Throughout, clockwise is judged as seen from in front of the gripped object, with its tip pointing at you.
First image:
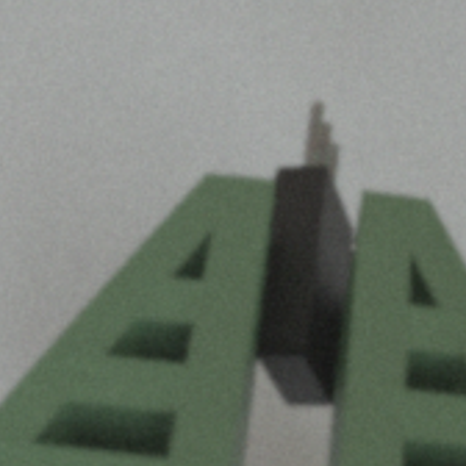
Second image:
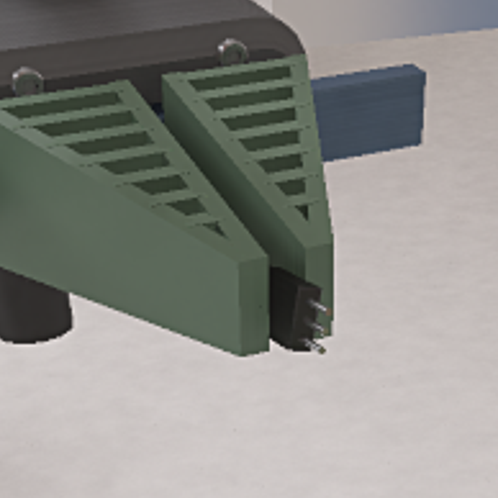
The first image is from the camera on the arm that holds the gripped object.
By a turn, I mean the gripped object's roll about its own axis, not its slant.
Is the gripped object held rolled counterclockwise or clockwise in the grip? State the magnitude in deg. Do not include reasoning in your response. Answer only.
Clockwise, 17°
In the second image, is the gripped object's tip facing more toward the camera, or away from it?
Toward
